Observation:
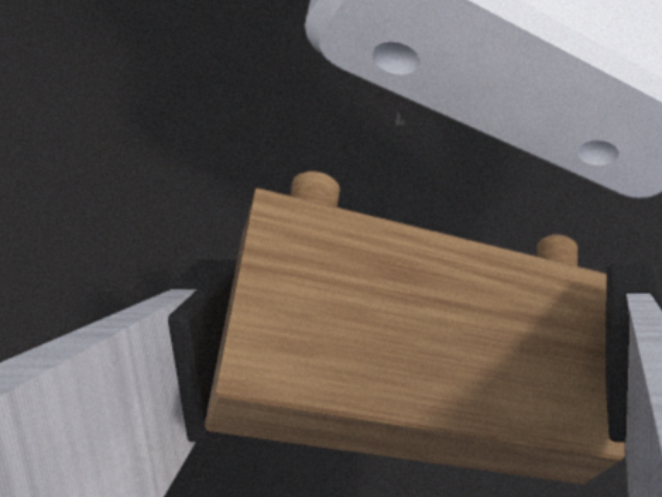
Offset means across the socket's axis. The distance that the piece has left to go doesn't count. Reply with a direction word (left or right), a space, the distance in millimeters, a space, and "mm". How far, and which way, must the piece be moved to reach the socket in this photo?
right 7.4 mm
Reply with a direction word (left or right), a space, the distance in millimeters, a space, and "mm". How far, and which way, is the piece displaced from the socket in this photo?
left 7.4 mm
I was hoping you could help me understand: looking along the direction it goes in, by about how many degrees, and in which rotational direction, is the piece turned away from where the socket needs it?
9.9° counterclockwise
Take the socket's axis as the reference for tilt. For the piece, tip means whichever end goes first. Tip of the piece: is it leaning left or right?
Left.
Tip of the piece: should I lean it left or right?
Right.
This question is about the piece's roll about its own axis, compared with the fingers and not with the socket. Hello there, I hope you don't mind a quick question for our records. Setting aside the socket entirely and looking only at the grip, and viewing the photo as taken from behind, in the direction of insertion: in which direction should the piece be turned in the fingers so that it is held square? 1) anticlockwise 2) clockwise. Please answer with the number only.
1
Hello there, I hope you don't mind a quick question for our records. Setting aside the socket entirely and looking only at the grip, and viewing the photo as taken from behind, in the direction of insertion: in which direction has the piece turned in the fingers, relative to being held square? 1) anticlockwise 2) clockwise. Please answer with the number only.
2
